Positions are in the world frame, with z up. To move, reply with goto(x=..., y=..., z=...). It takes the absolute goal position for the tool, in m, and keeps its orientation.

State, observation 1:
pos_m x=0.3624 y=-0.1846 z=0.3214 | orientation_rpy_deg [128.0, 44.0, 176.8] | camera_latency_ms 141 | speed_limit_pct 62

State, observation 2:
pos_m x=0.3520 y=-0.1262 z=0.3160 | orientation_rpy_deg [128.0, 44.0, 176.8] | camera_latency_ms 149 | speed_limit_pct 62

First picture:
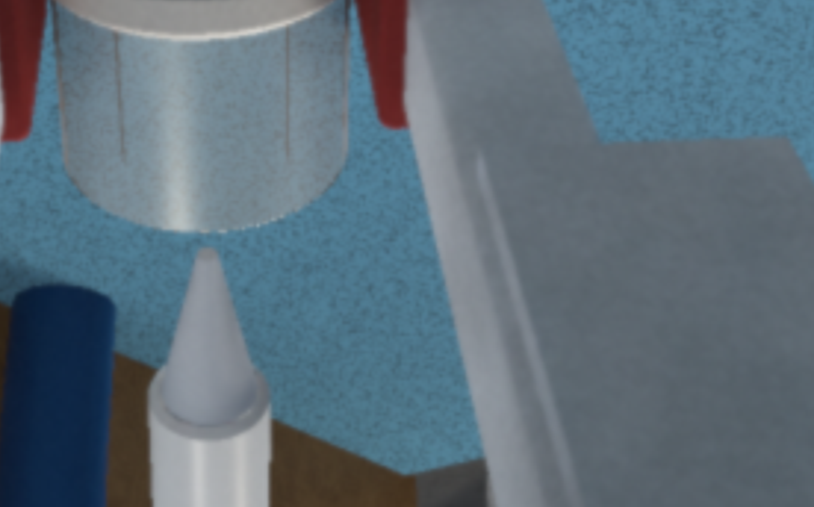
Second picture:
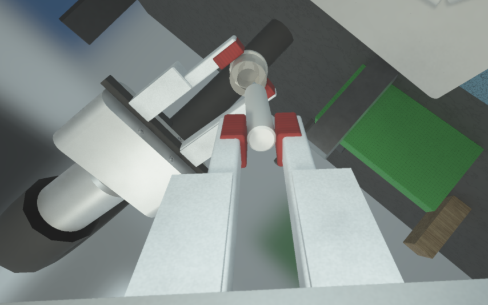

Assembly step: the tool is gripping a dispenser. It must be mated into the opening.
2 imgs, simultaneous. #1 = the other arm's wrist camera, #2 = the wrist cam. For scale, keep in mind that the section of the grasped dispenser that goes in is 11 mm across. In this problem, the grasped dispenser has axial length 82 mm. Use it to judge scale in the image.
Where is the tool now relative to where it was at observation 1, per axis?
x=-0.0104 y=0.0584 z=-0.0054
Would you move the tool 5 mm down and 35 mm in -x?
goto(x=0.3170, y=-0.1262, z=0.3110)
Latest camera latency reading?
149 ms
